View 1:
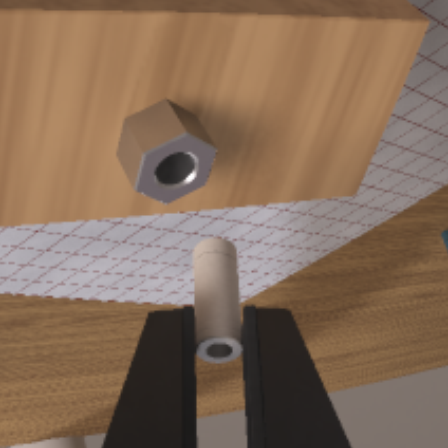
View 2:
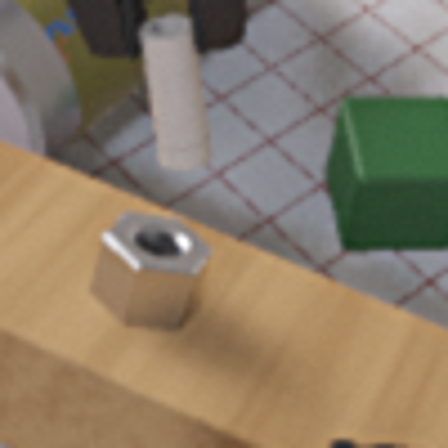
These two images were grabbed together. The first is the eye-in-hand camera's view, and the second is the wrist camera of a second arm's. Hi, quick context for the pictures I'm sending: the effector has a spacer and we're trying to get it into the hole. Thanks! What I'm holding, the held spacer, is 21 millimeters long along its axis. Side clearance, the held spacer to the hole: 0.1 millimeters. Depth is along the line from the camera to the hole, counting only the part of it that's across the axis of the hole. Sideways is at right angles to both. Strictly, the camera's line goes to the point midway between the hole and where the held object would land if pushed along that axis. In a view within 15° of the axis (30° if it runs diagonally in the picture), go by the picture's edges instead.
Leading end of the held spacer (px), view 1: [215, 252]
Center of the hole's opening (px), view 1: [176, 170]
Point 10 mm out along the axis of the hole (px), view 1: [196, 205]
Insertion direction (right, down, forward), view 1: [-0.37, -0.58, 0.73]
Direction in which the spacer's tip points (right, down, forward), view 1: [-0.01, -0.64, 0.77]
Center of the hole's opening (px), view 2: [159, 241]
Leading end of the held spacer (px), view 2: [186, 157]
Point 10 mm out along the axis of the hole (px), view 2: [174, 187]
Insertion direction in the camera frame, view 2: [-0.19, 0.87, 0.45]
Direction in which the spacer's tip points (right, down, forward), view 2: [0.17, 0.90, 0.40]
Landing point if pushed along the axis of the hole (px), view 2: [158, 256]
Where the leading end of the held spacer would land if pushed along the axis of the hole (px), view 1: [178, 187]
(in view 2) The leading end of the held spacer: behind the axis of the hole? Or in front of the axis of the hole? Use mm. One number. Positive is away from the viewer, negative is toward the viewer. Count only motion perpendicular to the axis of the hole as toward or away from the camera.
-4.4
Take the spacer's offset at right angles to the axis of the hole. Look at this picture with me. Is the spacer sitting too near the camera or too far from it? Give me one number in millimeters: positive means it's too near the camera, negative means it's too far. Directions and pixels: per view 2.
+4.4 mm
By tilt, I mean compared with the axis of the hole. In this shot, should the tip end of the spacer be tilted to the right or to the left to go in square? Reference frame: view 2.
It should be tilted to the left.
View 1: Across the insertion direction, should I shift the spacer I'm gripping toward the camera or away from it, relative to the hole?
I should shift it toward the camera.
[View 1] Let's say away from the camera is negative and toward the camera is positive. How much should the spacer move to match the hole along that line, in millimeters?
+4.3 mm
